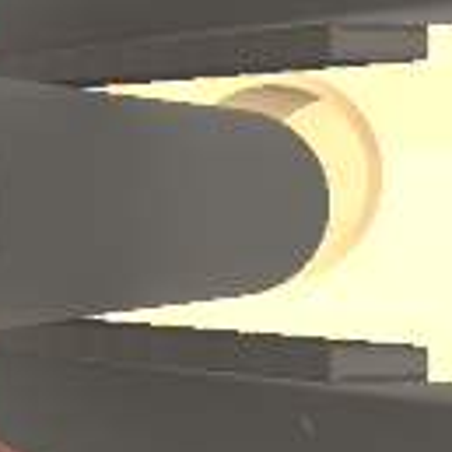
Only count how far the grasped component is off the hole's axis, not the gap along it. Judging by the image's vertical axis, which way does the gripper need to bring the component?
Up

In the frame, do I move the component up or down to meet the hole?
up

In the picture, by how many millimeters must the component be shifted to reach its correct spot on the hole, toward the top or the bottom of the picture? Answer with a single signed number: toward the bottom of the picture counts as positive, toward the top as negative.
-1.8 mm

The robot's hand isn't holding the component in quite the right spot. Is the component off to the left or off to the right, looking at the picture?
It's off to the right.
